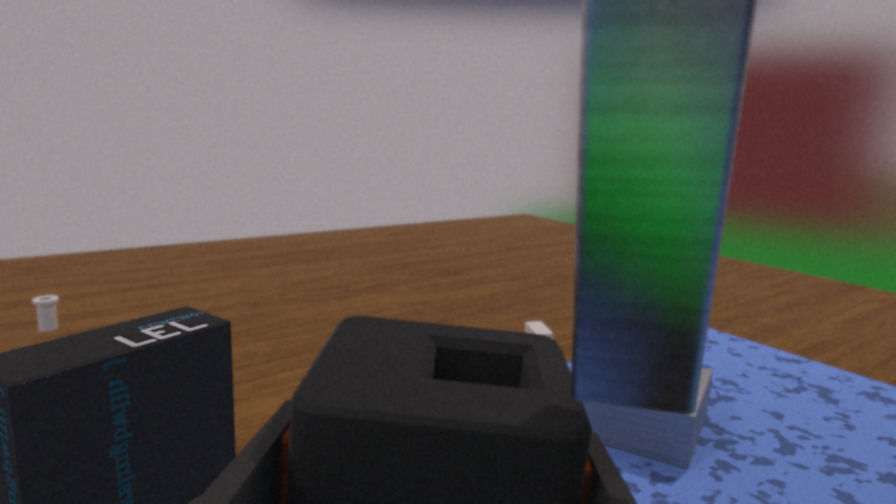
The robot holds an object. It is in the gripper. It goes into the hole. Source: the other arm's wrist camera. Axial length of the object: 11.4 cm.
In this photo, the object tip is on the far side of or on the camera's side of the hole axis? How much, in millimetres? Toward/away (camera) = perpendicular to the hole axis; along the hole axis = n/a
camera's side, 12 mm
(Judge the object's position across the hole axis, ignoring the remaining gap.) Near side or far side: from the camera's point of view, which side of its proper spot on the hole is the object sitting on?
Near side
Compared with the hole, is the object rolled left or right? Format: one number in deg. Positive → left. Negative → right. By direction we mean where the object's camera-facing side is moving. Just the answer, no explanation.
13.2
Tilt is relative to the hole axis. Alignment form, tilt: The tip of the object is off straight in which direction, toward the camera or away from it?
The tip is off straight by 16.6° away from the camera.
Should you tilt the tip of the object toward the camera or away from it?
toward
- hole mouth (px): (481, 359)
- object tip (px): (632, 369)
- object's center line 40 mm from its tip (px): (658, 63)
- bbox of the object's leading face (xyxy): [569, 331, 696, 415]
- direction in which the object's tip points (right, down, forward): [0.07, 0.88, 0.46]
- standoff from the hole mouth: 7 mm
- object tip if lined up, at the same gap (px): (486, 317)
